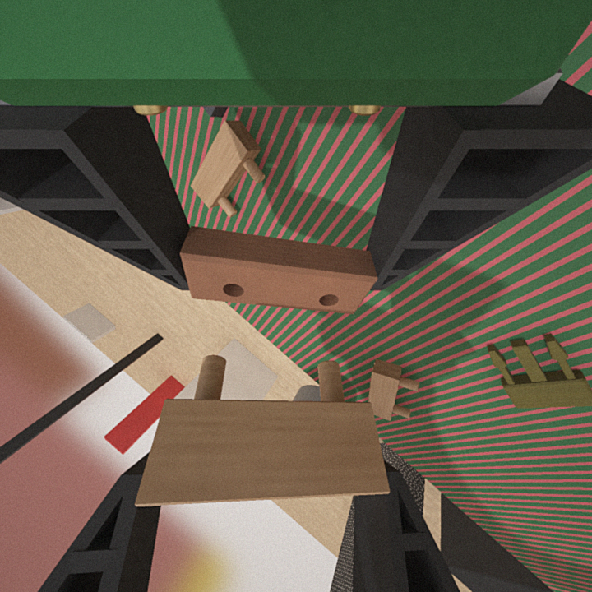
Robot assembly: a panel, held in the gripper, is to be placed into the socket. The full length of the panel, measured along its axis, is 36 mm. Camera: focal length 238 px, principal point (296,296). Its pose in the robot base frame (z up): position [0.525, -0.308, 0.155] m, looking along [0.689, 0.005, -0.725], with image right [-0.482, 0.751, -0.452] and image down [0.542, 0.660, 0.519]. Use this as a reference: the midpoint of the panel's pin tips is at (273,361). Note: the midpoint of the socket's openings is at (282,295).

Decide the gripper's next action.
Shift the panel 2.4 mm right and 2.5 mm to the near side. Then slide it straight in.

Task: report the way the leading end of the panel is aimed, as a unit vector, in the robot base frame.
[0.01, -0.54, -0.84]

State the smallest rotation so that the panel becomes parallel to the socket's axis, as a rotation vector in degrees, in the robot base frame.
[1, 0, 0]

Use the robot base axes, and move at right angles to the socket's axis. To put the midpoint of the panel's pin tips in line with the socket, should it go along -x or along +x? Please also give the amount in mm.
3.2 mm -x

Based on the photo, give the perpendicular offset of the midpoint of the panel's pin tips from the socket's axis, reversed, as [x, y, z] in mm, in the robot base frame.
[-3.2, 1.0, -0.6]
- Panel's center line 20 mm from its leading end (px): (272,426)
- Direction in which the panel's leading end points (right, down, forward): [-0.03, -0.79, 0.61]
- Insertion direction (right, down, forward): [-0.01, -0.79, 0.61]
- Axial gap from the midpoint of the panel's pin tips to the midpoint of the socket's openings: 27.1 mm
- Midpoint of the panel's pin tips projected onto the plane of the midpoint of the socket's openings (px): (276,299)
